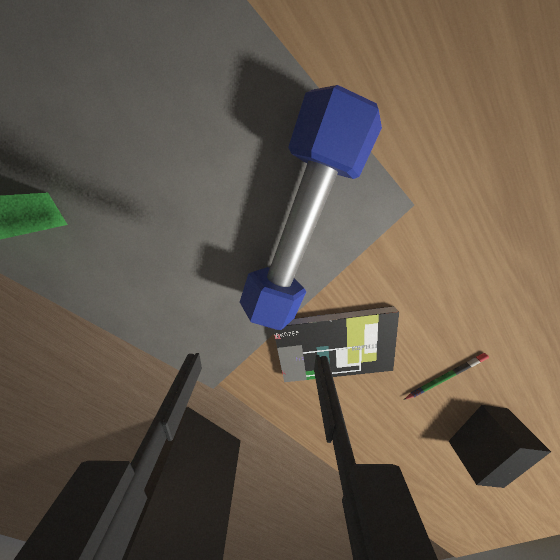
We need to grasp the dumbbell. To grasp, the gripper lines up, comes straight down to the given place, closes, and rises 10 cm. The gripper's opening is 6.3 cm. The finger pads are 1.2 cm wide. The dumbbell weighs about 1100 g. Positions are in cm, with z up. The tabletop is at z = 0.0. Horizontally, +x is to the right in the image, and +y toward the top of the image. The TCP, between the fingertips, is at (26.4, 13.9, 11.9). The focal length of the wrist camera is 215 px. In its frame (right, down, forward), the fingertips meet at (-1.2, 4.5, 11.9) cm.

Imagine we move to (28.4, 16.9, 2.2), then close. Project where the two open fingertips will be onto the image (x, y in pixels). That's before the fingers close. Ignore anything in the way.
(253, 252) and (323, 254)

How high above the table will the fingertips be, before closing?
2.2 cm

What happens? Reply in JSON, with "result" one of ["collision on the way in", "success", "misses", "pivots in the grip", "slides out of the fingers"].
{"result": "pivots in the grip"}

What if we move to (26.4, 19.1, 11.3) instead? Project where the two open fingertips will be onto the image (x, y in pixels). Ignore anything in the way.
(187, 269) and (320, 272)

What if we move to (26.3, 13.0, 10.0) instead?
(210, 347) and (307, 349)

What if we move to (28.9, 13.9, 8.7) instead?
(252, 324) and (343, 326)

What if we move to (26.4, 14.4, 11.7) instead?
(200, 349) and (314, 351)
